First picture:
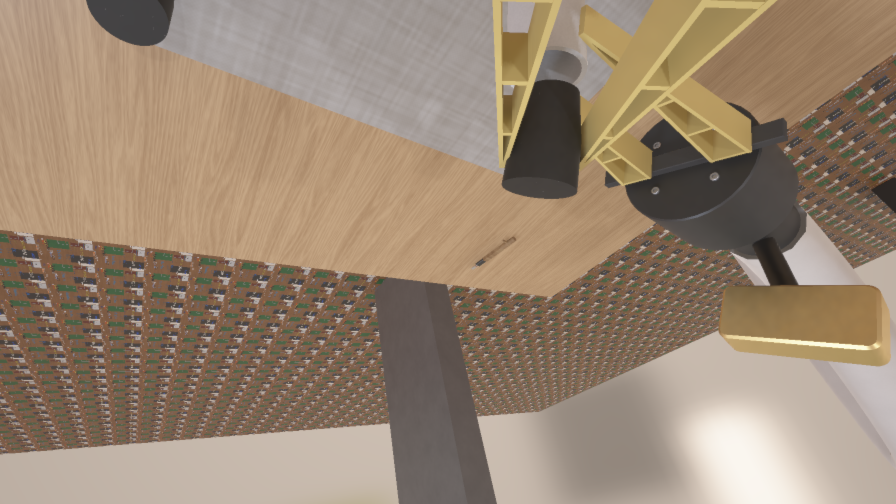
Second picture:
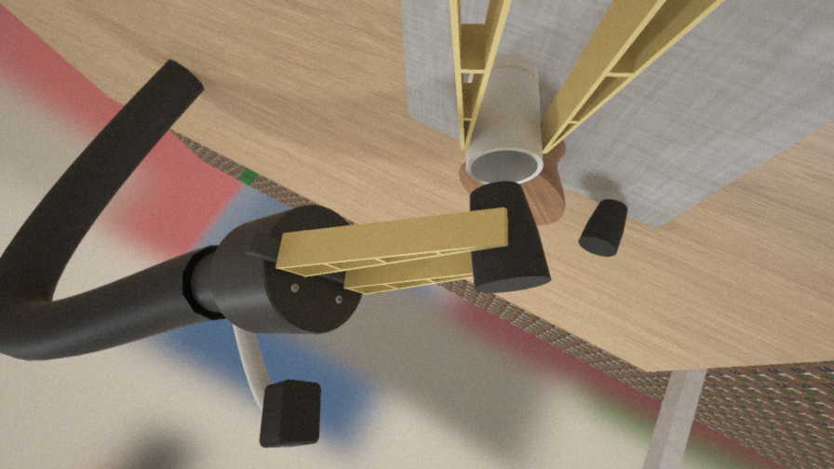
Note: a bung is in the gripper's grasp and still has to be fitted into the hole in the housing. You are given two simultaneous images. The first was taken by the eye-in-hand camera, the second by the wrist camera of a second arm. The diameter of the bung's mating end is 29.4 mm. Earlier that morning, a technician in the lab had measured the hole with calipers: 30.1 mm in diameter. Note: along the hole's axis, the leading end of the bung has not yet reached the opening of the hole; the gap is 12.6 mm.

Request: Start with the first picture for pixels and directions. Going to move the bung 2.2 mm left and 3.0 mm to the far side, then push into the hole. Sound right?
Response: Not yet. Swing the bung's back end 8° right and 5° to the near side, pivoting on its leading end. Then make that move, and push it straight in.
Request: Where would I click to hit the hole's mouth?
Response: [546, 73]
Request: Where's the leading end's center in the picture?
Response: [551, 93]
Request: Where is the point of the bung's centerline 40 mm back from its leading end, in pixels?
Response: [539, 183]
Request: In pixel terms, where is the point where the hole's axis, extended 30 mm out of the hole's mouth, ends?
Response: [546, 134]
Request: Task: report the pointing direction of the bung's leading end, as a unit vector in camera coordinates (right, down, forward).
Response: [0.16, -0.98, 0.11]
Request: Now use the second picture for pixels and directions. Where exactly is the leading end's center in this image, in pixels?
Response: [495, 193]
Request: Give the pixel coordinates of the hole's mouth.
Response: [503, 168]
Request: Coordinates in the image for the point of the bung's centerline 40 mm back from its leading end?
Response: [511, 279]
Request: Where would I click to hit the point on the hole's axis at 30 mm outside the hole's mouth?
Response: [504, 228]
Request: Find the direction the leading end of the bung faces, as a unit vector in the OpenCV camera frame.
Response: [-0.09, -0.93, 0.34]
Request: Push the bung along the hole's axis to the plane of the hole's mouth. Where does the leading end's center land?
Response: [495, 168]
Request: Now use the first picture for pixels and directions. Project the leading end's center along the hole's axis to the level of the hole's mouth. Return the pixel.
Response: [551, 68]
